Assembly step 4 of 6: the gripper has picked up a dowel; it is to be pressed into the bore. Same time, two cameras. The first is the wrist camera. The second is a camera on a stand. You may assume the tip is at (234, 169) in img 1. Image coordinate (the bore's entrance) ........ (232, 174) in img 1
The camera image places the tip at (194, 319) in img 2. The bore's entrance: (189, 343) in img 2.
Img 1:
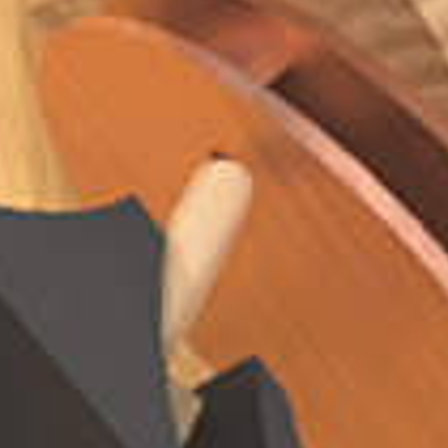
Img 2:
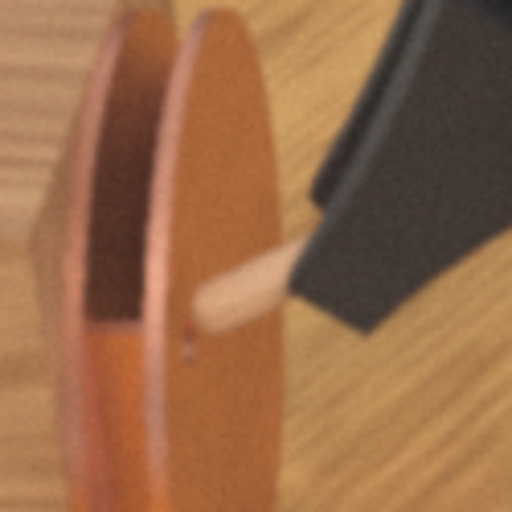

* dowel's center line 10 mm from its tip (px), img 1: (201, 231)
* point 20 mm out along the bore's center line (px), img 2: (334, 344)
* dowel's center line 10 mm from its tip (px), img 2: (259, 287)
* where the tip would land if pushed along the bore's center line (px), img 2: (183, 319)
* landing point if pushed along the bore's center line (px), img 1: (243, 161)

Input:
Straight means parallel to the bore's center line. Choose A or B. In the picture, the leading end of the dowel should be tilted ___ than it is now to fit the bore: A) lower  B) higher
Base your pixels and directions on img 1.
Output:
A

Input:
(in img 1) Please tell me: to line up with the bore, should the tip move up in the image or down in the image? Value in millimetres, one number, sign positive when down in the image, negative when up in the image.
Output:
0.3

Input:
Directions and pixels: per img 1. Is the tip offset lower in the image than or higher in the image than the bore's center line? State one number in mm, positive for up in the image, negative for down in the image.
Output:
0.3

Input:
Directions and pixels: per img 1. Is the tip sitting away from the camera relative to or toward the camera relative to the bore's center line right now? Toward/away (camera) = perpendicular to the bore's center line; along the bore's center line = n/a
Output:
toward

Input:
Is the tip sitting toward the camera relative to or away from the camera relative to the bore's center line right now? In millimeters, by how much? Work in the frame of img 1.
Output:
5.6 mm toward

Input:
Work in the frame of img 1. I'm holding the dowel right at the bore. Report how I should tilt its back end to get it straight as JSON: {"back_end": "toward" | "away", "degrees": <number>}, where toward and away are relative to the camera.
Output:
{"back_end": "away", "degrees": 21}

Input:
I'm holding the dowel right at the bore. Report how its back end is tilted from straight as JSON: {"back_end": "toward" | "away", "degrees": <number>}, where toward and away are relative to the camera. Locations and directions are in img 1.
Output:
{"back_end": "toward", "degrees": 21}
